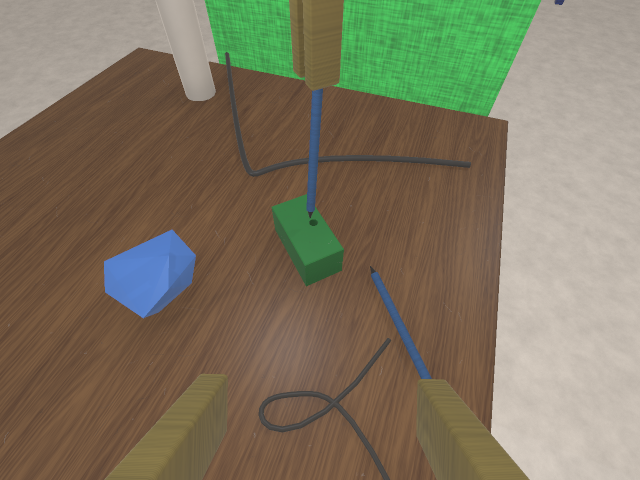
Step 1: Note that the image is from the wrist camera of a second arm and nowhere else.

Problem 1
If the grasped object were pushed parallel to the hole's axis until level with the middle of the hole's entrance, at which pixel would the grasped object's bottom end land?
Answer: [310, 224]
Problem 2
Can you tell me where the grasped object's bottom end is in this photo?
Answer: [310, 218]
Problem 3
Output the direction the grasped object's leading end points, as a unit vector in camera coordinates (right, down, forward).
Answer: [-0.07, 0.76, 0.64]
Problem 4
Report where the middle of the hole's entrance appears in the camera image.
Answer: [313, 222]
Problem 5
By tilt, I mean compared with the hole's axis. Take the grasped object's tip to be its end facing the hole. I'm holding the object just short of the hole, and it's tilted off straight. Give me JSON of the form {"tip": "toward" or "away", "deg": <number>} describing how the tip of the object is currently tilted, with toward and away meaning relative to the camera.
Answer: {"tip": "toward", "deg": 13.3}
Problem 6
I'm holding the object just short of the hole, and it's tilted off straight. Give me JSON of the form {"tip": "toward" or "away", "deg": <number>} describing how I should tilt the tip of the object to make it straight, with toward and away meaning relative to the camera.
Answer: {"tip": "away", "deg": 13.3}
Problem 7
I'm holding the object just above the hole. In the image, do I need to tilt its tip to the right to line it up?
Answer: Yes
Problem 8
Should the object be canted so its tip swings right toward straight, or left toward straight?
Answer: Right
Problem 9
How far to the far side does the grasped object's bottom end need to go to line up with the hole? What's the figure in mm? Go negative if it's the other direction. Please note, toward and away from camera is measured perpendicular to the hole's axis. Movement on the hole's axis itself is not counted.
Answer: 1.9
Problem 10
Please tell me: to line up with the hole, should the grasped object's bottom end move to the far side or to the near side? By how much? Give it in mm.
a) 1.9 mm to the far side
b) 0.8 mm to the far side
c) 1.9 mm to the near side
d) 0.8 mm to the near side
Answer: a
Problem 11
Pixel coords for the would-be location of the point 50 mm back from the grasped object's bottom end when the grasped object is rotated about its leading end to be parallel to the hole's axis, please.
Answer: [308, 174]
